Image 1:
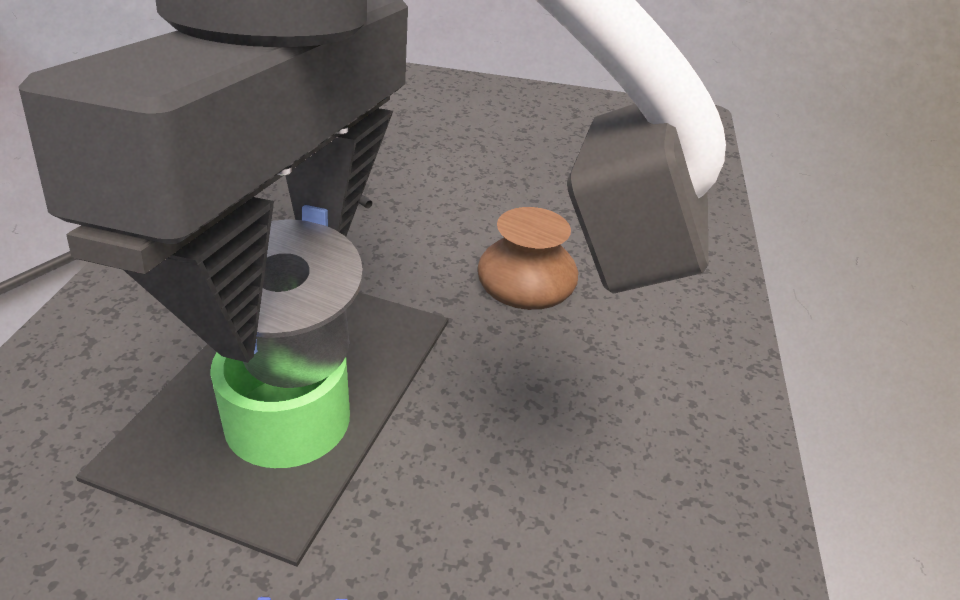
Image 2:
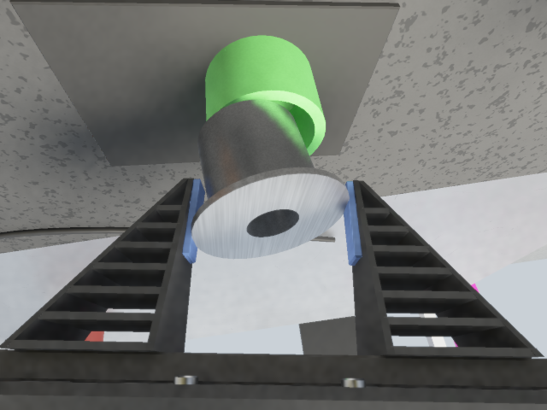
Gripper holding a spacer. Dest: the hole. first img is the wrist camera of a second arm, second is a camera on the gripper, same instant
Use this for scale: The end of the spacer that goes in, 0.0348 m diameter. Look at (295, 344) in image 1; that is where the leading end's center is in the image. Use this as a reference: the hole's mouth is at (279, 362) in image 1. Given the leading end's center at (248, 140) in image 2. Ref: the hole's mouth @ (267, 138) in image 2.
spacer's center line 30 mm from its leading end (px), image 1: (283, 281)
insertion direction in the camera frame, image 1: [-0.07, 0.77, 0.63]
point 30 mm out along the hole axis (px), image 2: (277, 210)
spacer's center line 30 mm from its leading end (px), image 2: (269, 212)
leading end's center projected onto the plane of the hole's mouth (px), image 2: (247, 134)
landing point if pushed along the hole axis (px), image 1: (296, 350)
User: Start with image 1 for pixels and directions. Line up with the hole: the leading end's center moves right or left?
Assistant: left
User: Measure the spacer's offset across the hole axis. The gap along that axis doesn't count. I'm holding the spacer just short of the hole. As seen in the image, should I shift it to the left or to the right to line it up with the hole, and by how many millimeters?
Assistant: To the left, 5.8 mm
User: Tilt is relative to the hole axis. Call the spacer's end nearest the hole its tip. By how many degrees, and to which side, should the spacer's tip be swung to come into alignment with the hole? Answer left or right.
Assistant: 2 degrees, left
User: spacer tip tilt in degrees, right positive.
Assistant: 2
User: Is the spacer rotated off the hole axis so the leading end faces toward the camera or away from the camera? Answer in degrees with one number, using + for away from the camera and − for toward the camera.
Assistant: 8
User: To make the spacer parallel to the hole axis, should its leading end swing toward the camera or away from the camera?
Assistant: toward
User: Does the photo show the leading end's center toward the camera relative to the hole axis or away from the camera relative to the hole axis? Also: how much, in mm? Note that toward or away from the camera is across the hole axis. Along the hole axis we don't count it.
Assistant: away, 4.4 mm
